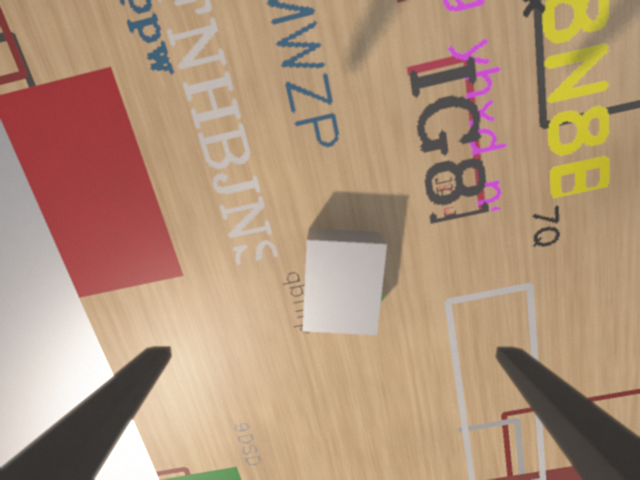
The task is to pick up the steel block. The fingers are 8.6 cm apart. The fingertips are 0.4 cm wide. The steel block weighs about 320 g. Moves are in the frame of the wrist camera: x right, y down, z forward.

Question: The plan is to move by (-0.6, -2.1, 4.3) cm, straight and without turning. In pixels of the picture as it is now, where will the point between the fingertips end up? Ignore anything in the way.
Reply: (313, 263)

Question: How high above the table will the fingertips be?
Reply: 5.0 cm

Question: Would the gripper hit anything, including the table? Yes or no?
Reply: No
